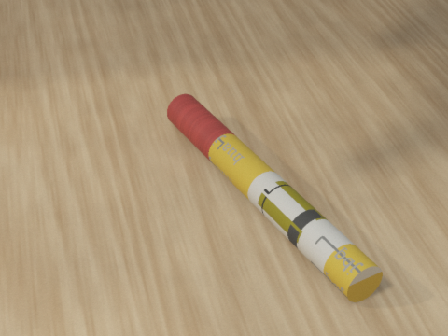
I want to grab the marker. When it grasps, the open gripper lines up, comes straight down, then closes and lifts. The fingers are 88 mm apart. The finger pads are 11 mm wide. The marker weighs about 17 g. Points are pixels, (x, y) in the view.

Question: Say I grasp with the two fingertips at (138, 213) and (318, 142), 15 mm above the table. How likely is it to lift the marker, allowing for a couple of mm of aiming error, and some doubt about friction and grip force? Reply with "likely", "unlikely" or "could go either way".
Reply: unlikely
